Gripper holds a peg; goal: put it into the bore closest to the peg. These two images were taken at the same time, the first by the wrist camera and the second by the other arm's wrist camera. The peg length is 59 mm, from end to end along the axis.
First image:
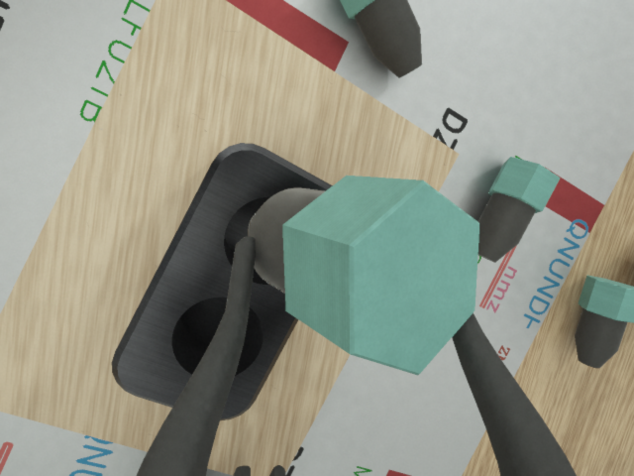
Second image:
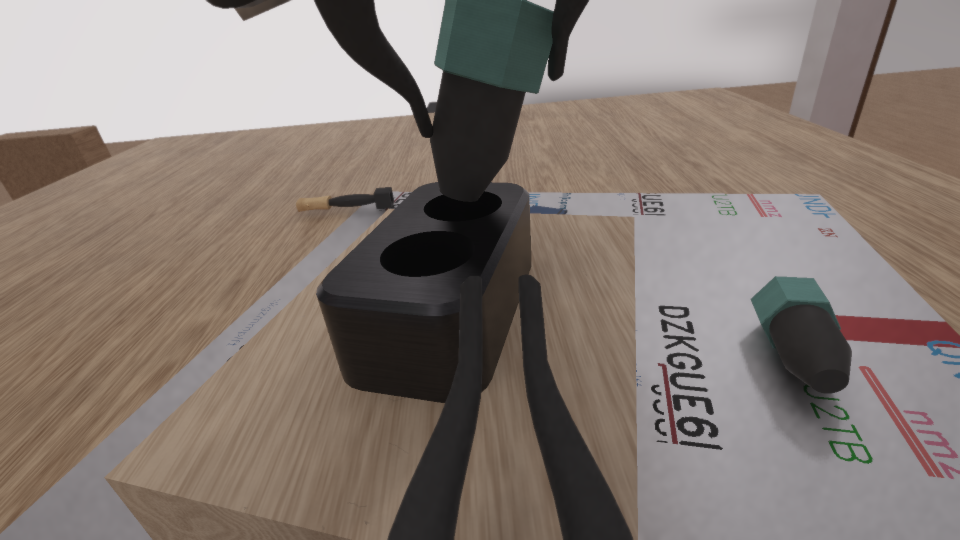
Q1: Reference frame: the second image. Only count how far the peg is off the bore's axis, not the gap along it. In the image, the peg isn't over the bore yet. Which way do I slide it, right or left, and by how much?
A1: Right, 0.9 mm
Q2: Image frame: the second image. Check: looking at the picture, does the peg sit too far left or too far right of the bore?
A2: Too far left
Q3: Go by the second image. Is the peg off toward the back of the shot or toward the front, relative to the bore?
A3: Toward the back
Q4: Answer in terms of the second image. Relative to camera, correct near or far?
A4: Near
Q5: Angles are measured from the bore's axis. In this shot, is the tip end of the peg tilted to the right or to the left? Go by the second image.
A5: It's tilted to the left.
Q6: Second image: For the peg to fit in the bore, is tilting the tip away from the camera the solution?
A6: Yes
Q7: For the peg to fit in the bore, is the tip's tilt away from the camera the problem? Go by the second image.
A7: No
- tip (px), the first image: [269, 230]
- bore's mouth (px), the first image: [270, 241]
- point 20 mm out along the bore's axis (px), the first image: [279, 258]
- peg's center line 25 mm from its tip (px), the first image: [315, 246]
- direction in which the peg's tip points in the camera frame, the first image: [-0.55, -0.15, 0.82]
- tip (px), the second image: [459, 194]
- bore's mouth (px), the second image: [462, 204]
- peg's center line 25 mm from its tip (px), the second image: [475, 119]
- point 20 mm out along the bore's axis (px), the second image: [456, 145]
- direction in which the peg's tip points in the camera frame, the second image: [-0.23, 0.88, 0.42]
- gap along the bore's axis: 2.3 mm
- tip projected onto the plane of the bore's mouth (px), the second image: [459, 200]
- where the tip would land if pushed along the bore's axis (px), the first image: [268, 228]
